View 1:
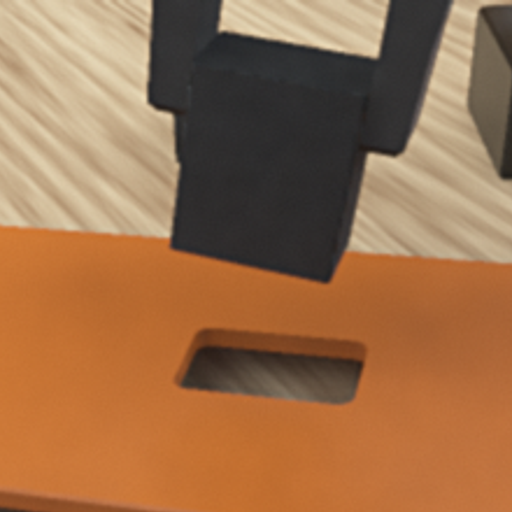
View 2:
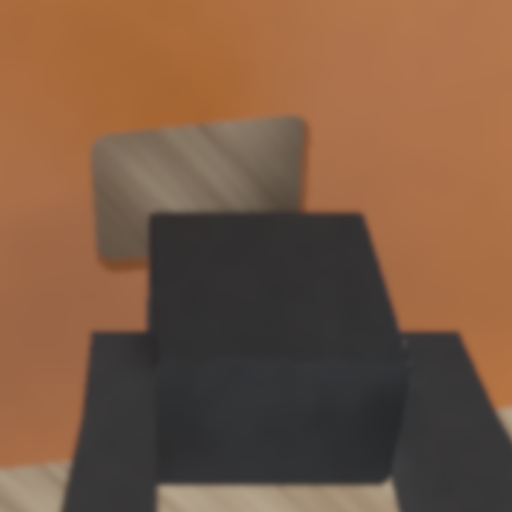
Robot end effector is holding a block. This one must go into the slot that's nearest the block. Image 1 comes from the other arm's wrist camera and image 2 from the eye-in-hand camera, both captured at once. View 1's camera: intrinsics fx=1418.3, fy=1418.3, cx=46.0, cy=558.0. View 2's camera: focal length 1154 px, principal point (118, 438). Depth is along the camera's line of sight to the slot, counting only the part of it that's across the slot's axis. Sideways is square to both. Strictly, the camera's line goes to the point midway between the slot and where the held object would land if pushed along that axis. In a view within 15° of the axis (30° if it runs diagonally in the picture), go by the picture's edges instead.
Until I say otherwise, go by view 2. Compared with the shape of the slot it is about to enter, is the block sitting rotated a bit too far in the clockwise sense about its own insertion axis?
Yes

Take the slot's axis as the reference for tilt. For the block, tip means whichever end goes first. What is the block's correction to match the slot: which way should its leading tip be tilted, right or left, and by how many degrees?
Left, 7.4 degrees

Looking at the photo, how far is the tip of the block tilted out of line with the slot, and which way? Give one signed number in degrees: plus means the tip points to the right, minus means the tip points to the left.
7.4°

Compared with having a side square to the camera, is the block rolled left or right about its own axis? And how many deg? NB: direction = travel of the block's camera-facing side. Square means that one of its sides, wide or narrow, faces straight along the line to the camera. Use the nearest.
11.9° right

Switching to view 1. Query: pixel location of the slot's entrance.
(271, 364)

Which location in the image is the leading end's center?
(260, 245)

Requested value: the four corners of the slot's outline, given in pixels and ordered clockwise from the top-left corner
(198, 326), (370, 342), (352, 406), (169, 387)

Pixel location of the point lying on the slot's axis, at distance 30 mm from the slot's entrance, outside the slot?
(279, 128)

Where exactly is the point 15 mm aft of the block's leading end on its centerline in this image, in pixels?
(281, 120)

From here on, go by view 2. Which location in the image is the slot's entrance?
(201, 196)

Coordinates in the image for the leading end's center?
(251, 272)

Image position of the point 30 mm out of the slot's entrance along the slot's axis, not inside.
(267, 368)

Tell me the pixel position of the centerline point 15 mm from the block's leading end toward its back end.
(268, 374)

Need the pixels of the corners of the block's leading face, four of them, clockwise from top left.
(148, 211), (366, 211), (347, 329), (145, 329)

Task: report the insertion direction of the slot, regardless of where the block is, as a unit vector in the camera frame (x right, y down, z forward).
[-0.12, -0.63, 0.77]

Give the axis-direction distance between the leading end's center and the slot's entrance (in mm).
16.1

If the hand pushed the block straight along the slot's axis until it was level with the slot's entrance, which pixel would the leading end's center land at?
(217, 190)

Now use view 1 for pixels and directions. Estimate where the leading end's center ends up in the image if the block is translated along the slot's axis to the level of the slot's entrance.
(257, 365)
